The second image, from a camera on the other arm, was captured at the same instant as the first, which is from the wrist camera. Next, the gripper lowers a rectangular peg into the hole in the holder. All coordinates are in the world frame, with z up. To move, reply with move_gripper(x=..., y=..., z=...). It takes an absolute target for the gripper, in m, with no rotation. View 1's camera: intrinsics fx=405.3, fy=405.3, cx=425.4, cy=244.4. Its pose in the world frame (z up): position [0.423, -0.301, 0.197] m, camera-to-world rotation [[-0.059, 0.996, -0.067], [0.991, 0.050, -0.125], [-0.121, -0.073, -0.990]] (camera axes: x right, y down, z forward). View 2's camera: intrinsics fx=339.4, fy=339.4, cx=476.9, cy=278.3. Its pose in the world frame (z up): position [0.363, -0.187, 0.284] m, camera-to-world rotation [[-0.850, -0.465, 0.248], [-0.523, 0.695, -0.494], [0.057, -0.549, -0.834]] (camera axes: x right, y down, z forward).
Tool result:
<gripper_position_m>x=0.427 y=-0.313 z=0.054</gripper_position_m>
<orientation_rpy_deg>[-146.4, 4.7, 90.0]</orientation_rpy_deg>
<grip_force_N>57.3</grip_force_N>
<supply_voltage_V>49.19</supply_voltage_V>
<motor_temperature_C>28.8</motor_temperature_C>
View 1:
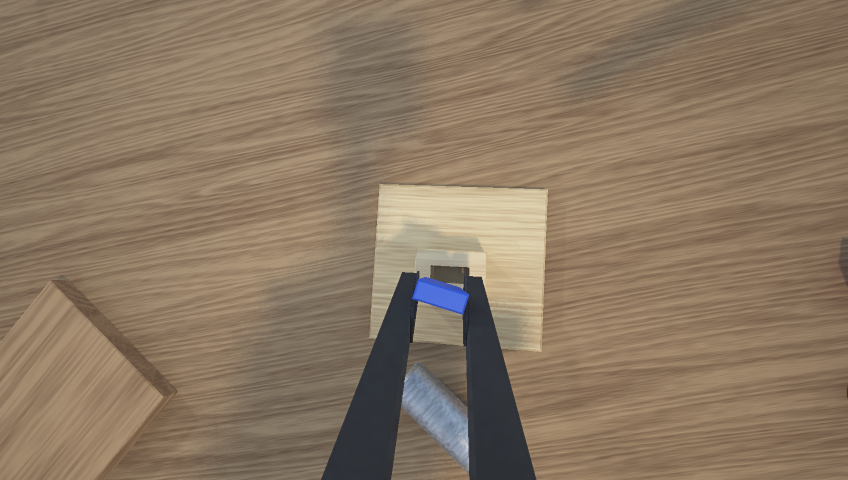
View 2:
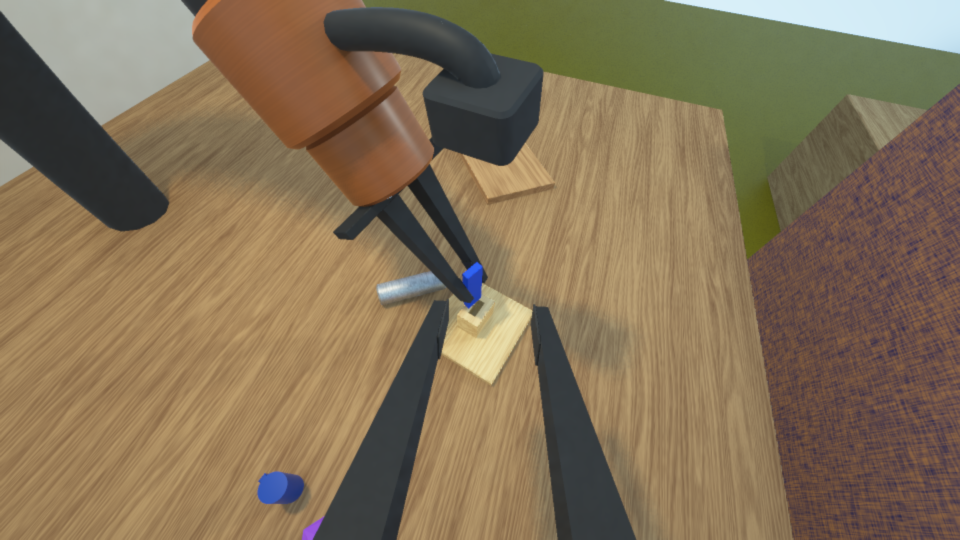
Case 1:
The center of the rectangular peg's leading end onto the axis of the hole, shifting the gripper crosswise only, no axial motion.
move_gripper(x=0.421, y=-0.310, z=0.054)
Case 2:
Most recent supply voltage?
49.19 V
